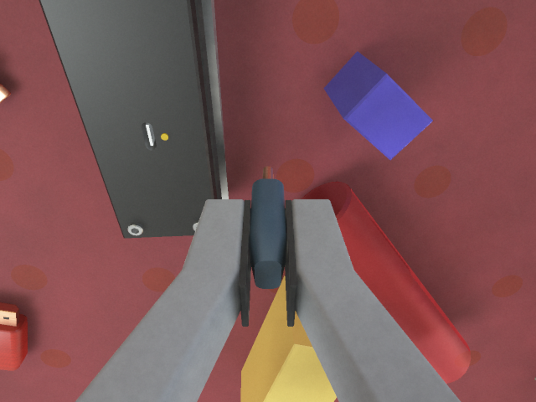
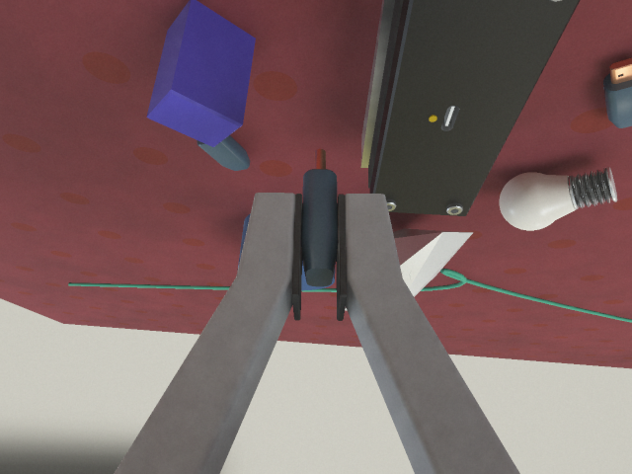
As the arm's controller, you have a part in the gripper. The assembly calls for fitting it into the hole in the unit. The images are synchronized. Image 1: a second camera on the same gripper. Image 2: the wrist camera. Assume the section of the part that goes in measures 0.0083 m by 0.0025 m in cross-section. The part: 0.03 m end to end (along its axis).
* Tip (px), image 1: (267, 179)
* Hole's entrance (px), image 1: (149, 136)
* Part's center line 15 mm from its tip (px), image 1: (267, 221)
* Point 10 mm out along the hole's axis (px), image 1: (142, 157)
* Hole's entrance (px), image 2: (450, 118)
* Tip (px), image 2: (320, 160)
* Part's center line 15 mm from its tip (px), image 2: (319, 215)
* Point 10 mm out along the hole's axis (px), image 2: (453, 149)
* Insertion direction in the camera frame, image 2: [0.07, -0.86, 0.51]
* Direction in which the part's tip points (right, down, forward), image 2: [0.01, -0.86, 0.51]
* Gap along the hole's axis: 17.7 mm
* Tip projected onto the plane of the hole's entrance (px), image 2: (324, 105)
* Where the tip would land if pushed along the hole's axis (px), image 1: (264, 140)
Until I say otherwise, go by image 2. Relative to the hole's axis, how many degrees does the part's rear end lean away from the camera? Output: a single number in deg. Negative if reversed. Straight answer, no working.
1
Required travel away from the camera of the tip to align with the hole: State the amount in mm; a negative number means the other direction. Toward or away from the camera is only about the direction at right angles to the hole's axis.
7.2
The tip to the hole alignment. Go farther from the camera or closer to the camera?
Farther
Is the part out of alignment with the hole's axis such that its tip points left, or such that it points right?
Left
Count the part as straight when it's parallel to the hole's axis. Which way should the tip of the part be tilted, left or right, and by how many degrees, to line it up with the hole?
Right, 3 degrees
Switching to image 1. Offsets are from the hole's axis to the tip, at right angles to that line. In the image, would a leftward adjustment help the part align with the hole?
Yes
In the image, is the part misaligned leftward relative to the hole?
No
